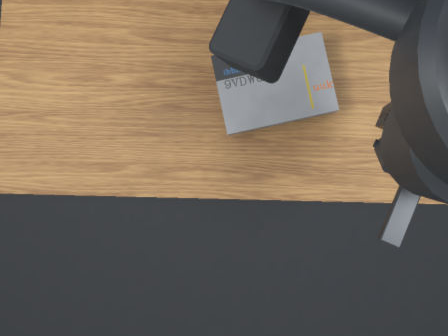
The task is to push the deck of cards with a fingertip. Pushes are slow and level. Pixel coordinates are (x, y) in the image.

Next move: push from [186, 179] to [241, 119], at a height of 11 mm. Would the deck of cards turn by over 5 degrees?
No
